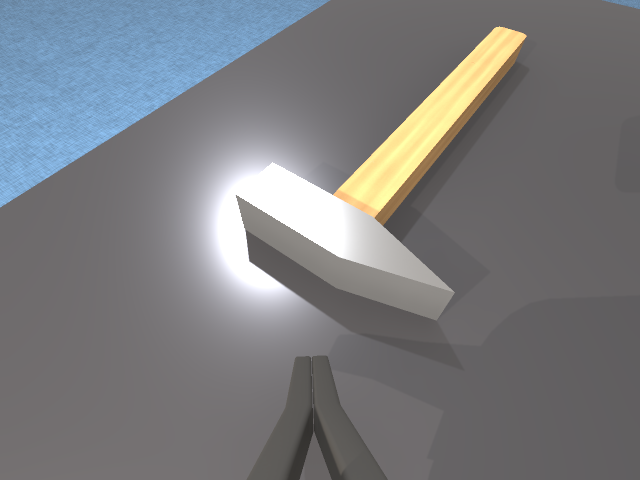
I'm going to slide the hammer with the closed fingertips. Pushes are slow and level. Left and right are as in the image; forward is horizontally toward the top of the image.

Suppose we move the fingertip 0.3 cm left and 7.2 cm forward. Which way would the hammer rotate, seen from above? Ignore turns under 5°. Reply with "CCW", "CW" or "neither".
CW

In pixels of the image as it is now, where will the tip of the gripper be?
(307, 212)
